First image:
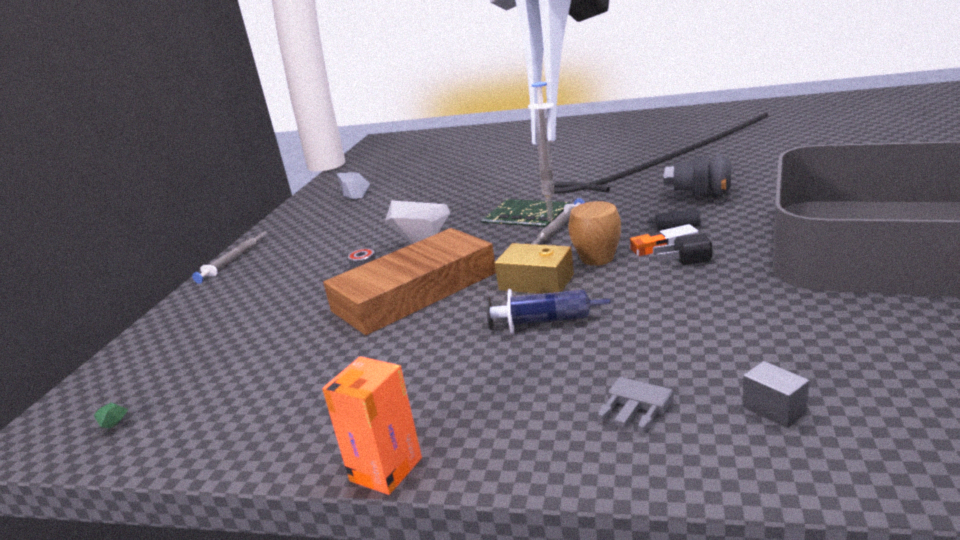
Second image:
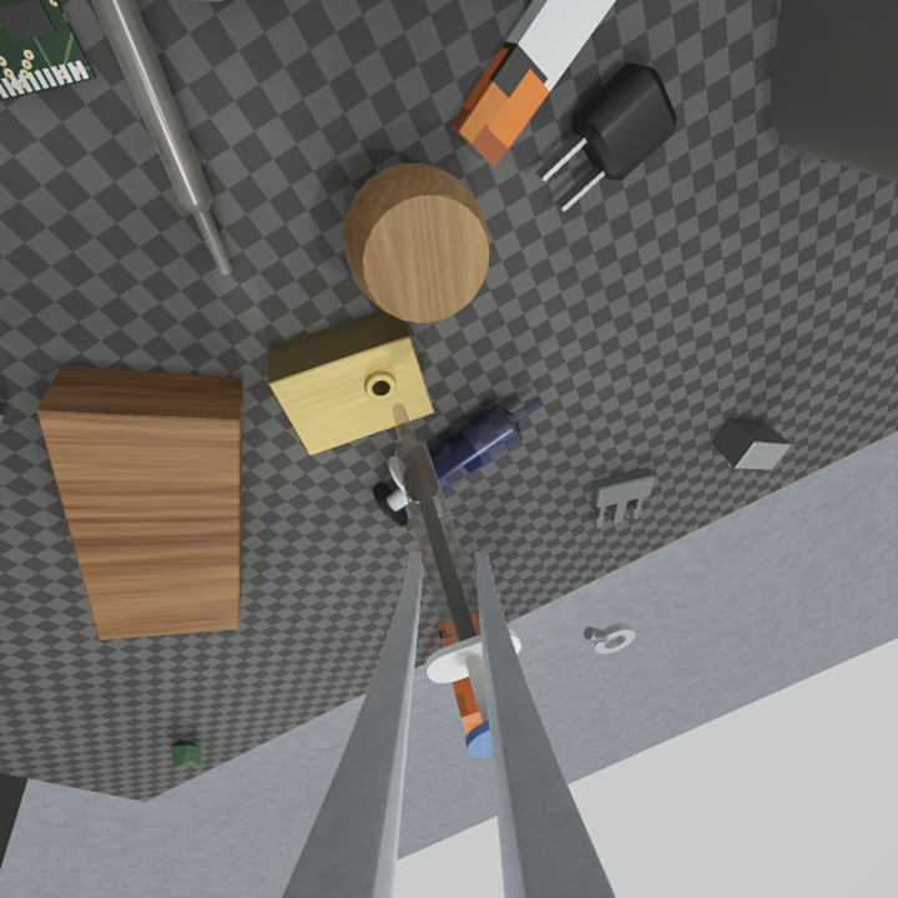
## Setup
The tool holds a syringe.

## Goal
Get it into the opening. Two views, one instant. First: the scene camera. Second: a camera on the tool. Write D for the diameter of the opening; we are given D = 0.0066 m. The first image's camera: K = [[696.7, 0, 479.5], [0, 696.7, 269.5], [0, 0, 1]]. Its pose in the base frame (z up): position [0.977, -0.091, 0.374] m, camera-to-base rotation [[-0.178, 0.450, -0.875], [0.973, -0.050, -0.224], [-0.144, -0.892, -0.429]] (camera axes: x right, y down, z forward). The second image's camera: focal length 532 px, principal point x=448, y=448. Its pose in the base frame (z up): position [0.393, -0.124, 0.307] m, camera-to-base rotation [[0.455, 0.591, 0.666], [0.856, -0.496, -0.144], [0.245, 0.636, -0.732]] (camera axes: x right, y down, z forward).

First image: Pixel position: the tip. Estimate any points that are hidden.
x=550, y=220
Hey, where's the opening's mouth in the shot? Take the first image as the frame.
x=545, y=250
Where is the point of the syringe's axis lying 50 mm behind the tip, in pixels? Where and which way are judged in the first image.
x=545, y=156
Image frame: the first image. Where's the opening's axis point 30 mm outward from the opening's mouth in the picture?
x=541, y=213
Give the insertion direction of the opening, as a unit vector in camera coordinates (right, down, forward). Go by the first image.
[0.14, 0.89, 0.43]
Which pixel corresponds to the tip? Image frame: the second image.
x=398, y=408
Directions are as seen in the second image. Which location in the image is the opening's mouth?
x=381, y=388
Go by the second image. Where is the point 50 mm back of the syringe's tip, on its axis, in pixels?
x=432, y=521
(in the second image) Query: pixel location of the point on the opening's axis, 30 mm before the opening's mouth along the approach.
x=395, y=442
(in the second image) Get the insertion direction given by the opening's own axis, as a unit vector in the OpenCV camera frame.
[-0.25, -0.64, 0.73]
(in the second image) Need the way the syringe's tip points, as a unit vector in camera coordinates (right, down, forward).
[-0.24, -0.60, 0.77]
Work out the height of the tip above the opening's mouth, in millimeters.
22.2 mm
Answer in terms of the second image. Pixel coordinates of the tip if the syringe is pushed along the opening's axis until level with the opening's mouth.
x=386, y=371
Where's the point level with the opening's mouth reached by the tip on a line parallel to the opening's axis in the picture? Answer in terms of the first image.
x=553, y=247
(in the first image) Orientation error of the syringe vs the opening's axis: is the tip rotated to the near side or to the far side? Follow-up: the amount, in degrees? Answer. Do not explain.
Near side, 2.7°
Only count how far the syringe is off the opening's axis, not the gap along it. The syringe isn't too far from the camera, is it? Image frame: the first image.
Yes, it is.
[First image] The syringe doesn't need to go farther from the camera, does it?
No, it doesn't.
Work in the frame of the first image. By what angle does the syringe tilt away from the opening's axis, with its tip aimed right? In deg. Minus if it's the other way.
-1.3
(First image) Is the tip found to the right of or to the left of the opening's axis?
Right
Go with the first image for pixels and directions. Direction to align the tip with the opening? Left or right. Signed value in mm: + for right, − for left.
-5.9
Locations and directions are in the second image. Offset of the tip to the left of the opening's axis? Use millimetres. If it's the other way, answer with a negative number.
-3.5
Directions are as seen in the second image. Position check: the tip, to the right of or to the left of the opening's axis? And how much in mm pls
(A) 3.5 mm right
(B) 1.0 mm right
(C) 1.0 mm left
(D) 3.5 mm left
A
